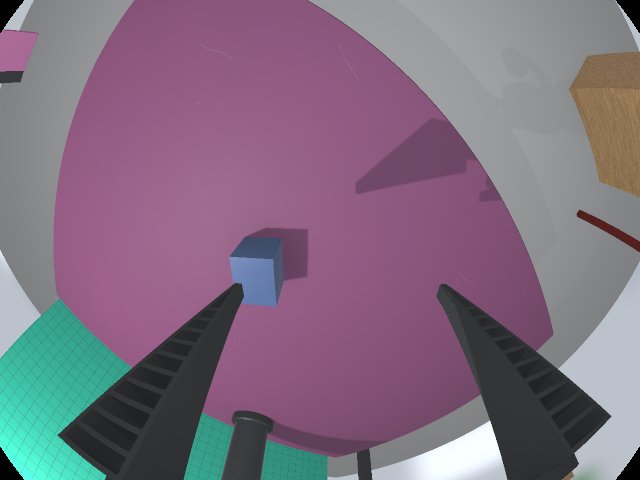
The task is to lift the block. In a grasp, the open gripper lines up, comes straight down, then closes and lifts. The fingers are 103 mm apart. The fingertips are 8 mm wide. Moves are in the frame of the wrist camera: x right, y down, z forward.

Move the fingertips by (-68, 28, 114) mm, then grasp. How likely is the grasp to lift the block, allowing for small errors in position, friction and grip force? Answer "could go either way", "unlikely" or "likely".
unlikely
